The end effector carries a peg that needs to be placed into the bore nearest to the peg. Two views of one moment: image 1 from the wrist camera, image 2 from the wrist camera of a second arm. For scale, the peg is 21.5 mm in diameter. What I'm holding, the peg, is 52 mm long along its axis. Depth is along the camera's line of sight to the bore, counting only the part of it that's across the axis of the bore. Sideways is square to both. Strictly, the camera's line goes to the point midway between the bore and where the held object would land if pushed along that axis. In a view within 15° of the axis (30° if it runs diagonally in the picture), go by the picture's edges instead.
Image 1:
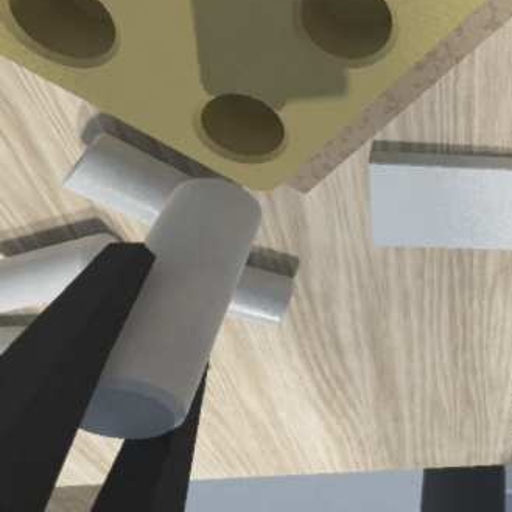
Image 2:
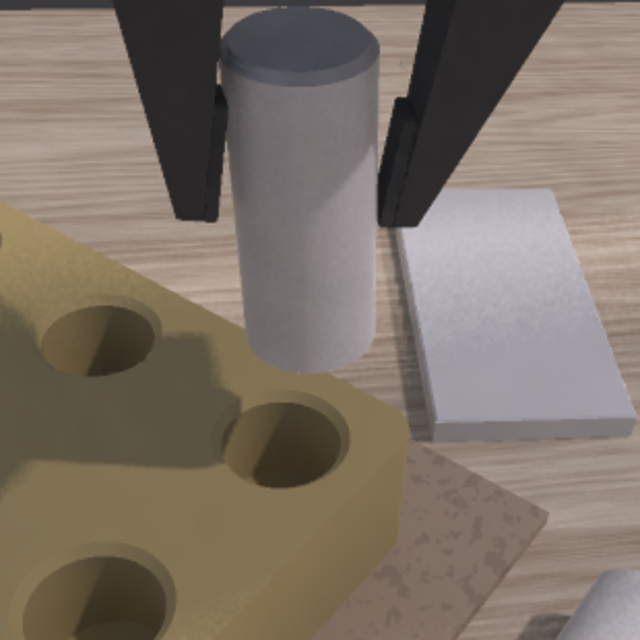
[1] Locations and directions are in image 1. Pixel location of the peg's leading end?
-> (218, 206)
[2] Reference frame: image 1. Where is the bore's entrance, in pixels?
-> (241, 130)
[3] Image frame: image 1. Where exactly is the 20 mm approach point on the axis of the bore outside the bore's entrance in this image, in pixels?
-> (217, 180)
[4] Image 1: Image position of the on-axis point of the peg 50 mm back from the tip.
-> (121, 405)
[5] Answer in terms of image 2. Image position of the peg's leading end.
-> (310, 336)
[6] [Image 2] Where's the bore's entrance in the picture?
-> (281, 437)
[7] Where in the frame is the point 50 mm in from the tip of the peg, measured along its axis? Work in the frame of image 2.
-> (299, 49)
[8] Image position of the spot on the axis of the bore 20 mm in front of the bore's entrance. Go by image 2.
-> (279, 355)
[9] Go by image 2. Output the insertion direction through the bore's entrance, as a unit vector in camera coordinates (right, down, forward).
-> [-0.07, 0.69, 0.72]
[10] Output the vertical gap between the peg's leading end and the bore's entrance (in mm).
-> 23.7 mm
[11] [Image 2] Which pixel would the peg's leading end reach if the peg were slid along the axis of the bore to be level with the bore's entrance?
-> (309, 434)
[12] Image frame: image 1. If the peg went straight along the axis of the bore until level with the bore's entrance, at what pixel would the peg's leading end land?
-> (246, 144)
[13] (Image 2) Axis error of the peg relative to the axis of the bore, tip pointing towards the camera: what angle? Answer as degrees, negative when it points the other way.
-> 0
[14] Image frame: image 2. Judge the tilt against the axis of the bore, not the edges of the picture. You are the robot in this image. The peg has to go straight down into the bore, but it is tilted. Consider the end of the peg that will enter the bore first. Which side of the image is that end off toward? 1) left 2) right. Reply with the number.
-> 2
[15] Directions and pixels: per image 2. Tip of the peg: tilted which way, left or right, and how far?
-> 2° to the right
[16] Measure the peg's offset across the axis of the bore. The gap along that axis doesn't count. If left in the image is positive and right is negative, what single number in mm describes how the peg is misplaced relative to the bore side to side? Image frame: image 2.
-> -5.3 mm
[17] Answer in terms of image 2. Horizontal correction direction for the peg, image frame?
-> left
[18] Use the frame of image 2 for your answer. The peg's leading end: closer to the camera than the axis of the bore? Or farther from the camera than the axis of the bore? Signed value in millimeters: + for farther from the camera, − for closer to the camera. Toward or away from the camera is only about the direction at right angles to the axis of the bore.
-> 0.7
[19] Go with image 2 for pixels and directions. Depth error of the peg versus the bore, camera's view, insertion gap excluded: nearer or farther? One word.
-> farther
